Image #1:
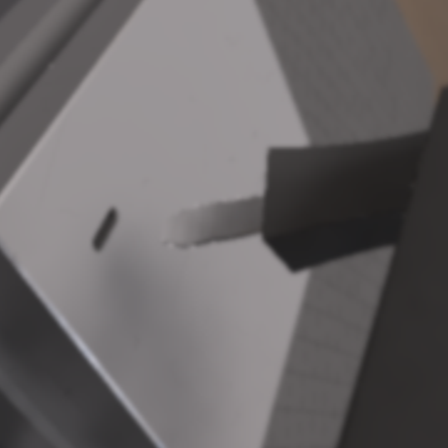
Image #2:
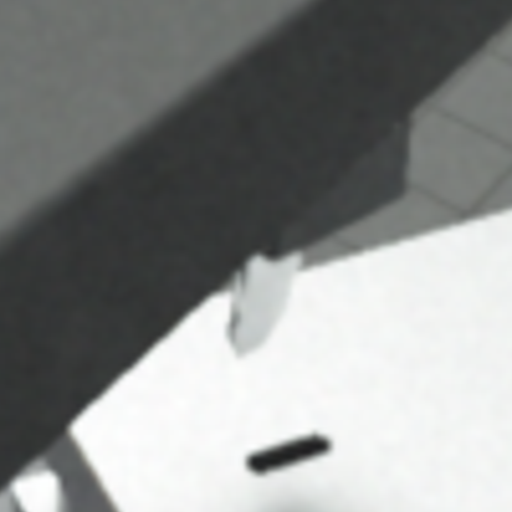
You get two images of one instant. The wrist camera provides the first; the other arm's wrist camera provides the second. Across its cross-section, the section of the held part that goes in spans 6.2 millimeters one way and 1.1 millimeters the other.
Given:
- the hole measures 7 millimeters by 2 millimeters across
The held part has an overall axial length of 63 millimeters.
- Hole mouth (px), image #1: (105, 229)
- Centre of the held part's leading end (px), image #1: (163, 231)
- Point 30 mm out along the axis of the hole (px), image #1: (310, 212)
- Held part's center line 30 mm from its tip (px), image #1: (379, 193)
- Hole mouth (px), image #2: (288, 453)
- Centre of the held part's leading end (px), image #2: (249, 351)
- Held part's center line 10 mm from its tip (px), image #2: (271, 252)
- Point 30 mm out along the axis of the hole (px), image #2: (334, 173)
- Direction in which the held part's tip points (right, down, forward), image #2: [-0.13, 0.77, 0.63]
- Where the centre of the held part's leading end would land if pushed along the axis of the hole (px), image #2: (235, 447)
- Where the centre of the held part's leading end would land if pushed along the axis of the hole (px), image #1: (88, 237)

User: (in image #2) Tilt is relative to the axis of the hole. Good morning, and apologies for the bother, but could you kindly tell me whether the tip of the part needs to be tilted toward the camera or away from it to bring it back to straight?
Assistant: Away

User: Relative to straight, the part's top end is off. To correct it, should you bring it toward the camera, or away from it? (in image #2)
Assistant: toward

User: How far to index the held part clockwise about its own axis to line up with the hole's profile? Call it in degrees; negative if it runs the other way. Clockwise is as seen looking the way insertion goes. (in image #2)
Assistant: 17

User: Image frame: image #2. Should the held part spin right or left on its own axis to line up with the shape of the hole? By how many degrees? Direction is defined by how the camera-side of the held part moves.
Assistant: Left, 17°

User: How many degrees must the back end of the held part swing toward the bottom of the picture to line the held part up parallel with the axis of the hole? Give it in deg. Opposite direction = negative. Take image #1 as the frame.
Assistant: 5
